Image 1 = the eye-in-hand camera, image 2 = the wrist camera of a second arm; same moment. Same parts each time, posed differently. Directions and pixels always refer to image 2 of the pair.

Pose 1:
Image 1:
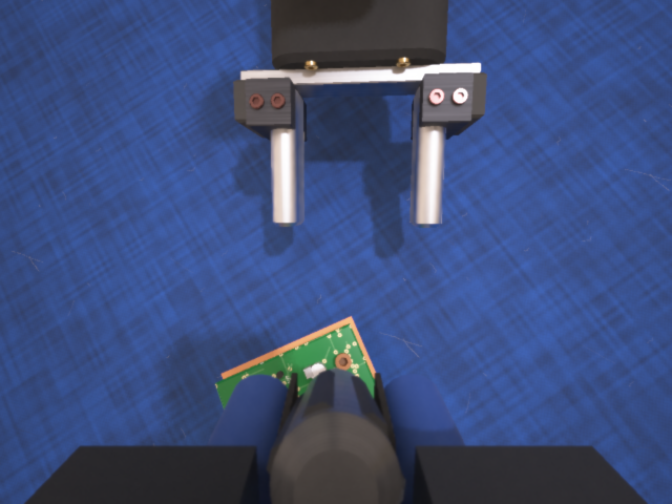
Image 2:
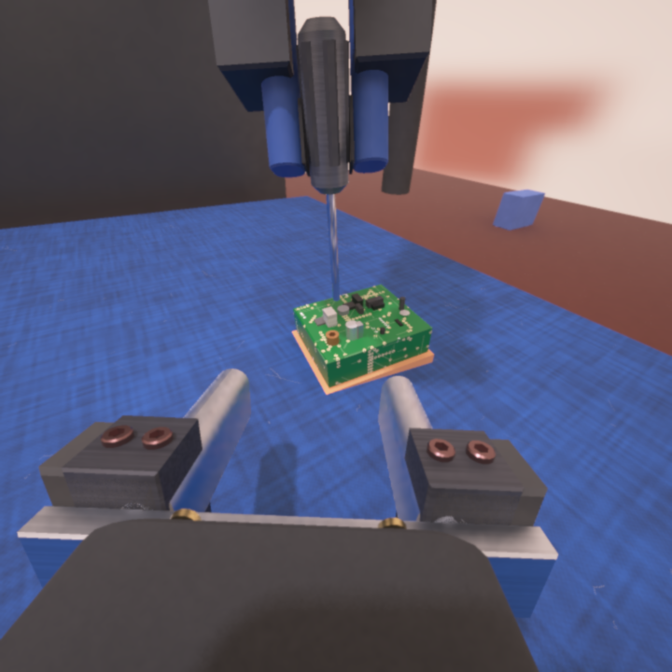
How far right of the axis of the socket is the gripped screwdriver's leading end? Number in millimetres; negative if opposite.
3
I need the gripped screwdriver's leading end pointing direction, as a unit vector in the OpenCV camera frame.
[0.05, 0.76, 0.65]
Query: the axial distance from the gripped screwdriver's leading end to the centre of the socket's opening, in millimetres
21 mm

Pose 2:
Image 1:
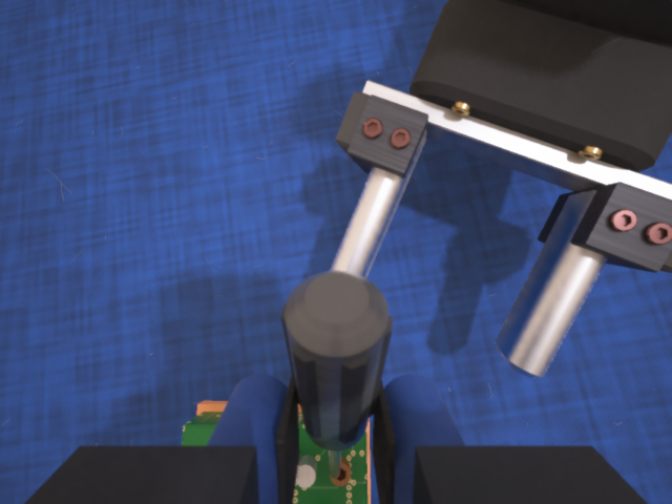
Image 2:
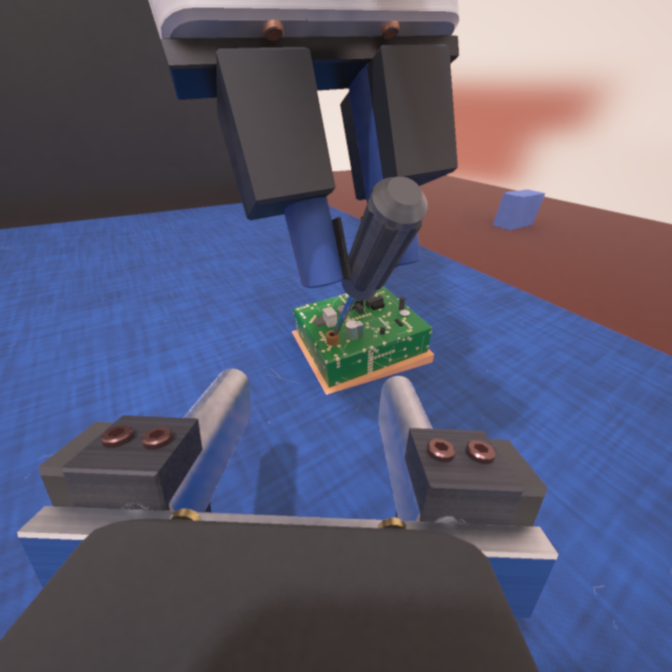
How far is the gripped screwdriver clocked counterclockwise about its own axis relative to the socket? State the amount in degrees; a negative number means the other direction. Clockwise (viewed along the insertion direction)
13
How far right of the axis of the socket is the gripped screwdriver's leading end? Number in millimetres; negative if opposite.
2
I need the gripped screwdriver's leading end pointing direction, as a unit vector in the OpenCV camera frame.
[-0.18, 0.32, 0.93]
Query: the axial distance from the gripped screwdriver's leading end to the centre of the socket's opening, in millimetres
1 mm

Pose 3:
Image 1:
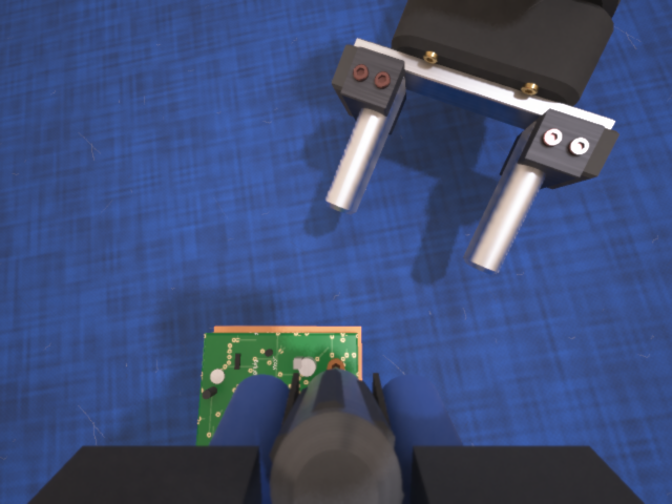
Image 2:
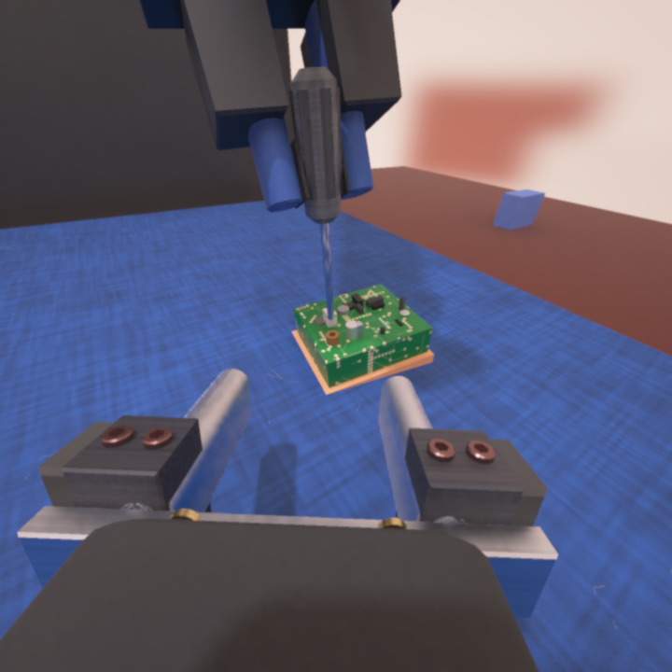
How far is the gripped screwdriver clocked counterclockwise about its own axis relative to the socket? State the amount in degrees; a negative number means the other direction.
0
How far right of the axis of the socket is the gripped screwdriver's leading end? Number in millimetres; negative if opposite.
0
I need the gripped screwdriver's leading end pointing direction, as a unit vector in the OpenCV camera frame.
[0.05, 0.76, 0.65]
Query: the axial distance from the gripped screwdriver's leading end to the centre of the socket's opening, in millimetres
11 mm

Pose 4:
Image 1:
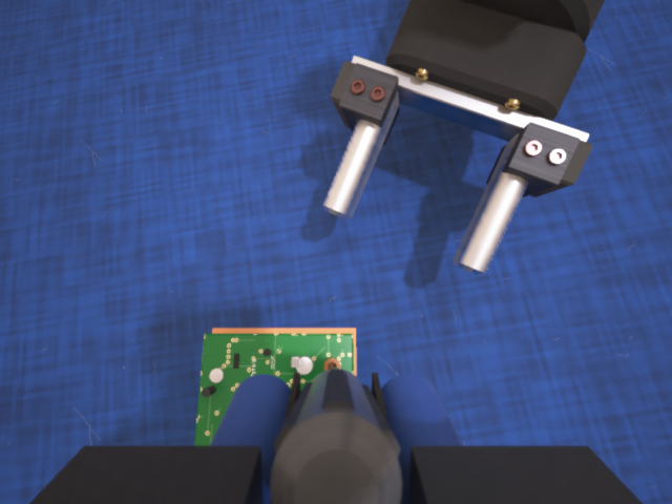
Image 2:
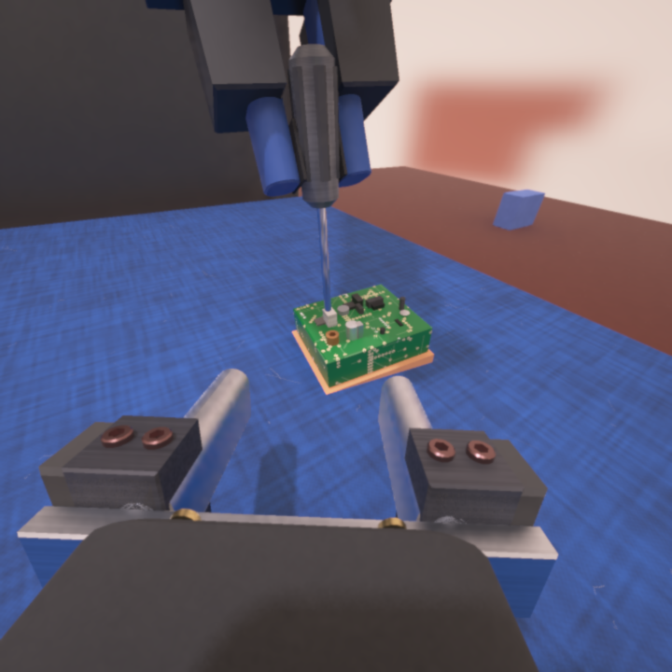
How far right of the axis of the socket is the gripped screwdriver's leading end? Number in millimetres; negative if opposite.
-1
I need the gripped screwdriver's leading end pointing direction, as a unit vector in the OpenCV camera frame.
[0.04, 0.79, 0.61]
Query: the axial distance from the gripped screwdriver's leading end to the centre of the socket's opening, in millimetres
16 mm
